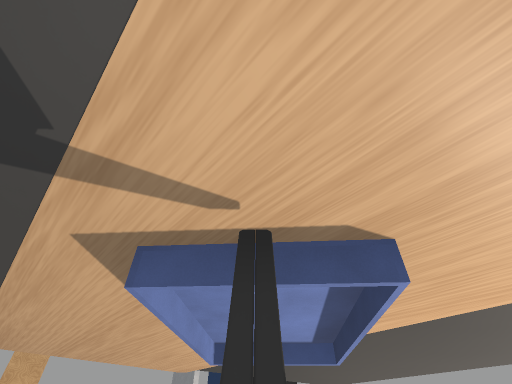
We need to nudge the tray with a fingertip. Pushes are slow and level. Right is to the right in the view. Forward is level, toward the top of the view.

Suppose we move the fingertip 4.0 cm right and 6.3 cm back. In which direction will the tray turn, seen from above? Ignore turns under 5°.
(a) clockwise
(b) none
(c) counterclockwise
a

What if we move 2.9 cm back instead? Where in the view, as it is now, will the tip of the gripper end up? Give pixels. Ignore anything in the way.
(255, 263)
